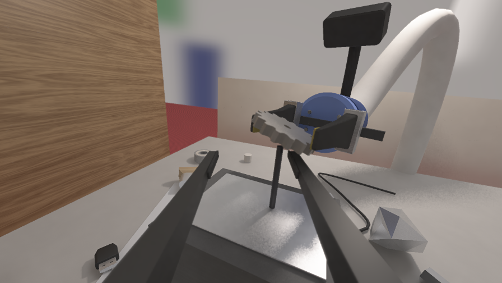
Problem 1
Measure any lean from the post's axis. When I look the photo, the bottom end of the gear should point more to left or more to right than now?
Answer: right
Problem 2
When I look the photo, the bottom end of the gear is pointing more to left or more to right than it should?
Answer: left
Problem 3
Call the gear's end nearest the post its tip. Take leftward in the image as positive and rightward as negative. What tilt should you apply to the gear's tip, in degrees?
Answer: -20.9°
